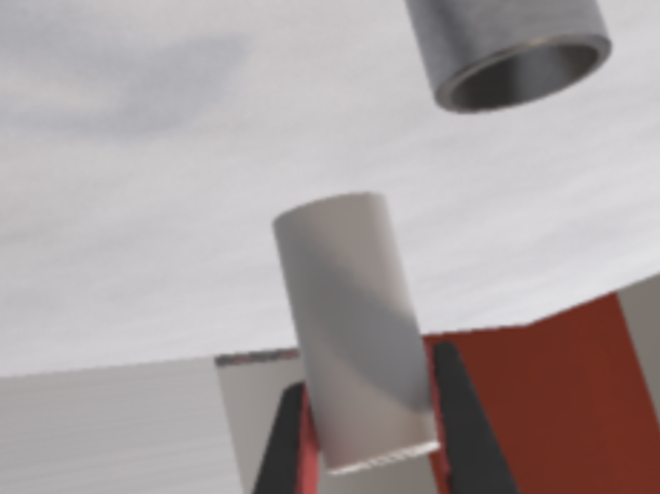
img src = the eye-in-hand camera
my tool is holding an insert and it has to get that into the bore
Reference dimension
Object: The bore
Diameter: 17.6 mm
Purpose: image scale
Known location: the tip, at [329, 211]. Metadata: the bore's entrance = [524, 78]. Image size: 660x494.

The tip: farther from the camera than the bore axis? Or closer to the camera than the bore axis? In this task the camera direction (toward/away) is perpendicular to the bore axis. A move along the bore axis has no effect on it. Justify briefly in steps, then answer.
Tip at [329, 211], bore at [524, 78]
Gap along the axis ≈ 3.6 mm
Pushed straight in, it lands at [322, 185]
Its miss has a component of 47.4 px farther from the camera
Scale that way ≈ 2.36 px/mm
Offset = 47.4 / 2.36 = 20.1 mm
Final answer: farther

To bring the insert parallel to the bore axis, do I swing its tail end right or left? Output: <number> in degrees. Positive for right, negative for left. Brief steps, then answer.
Tip at [329, 211]
30 mm back along its center line: [384, 448]
If it were straight, that would be at [390, 446]
The difference has a component of 6.1 px left
At about 8.3 px/mm, that's 6.1 / 8.3 = 0.7 mm
Its tail end leans asin(0.7 / 30) = 1° that way, so its tip points right
Final answer: 1

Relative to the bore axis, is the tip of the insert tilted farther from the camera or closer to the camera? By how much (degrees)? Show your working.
If it were straight, the insert would be seen about 76° from end-on
It's seen about 76° from end-on
Its tail end leans 76 - 76 = 0°
Final answer: 0°
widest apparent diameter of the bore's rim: 156 px
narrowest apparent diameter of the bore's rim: 47 px
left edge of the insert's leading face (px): [272, 226]
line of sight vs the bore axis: 72°
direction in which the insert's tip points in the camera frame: [-0.23, -0.92, 0.31]
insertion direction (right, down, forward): [-0.25, -0.91, 0.32]
